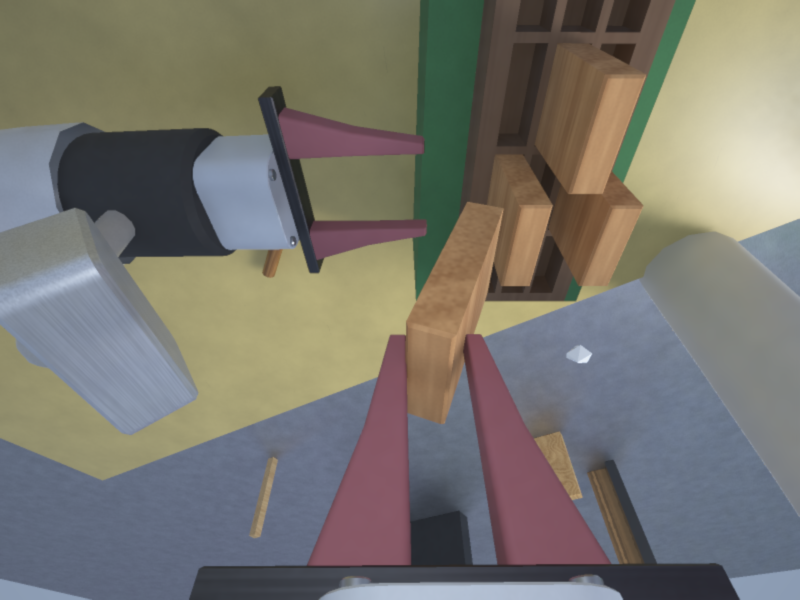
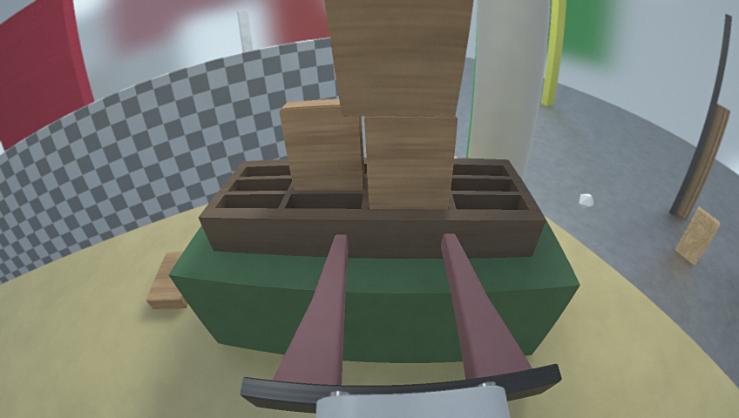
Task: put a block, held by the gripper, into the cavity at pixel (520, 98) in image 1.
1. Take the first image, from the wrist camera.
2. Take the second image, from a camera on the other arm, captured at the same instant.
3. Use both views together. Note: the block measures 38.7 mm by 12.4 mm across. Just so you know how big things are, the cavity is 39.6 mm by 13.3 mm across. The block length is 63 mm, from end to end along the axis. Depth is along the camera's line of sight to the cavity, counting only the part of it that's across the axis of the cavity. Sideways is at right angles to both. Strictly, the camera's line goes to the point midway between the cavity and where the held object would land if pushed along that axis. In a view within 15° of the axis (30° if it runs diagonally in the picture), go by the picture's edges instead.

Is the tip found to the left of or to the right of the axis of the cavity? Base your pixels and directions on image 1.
Left

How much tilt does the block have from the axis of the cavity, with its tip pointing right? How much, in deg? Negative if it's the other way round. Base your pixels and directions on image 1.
18

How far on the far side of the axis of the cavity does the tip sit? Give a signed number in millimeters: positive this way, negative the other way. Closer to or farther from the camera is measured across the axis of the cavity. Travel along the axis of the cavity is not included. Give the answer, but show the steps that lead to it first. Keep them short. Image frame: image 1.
Image 1: tip at (478, 250), cavity at (520, 98)
Image 2: tip at (398, 106), cavity at (324, 200)
Let g be the gap along the axis, d the offset away from image 1's camera, and s the offset to the right in image 1
s ≈ -37.2 mm
In image 1 it looks 30.3 mm out along the axis: 0.36 g + 0.9 d + 0.25 s = 30.3
In image 2 it looks 29.1 mm out along the axis: 0.83 g + 0.15 d + 0.54 s = 29.1
Solving: g = 55.3 mm, d = 21.9 mm
Final answer: 21.9
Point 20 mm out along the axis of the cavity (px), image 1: (532, 114)
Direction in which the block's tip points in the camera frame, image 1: [0.35, -0.63, 0.69]
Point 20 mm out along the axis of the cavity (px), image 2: (318, 166)
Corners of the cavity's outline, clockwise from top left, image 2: (291, 194), (363, 193), (361, 208), (284, 208)
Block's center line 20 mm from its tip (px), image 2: (398, 57)
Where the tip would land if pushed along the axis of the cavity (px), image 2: (397, 227)
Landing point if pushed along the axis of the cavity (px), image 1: (460, 183)

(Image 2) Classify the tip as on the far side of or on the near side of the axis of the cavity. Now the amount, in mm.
26.1 mm to the near side

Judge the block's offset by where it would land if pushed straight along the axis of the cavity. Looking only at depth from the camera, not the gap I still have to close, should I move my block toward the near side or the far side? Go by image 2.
Toward the far side.
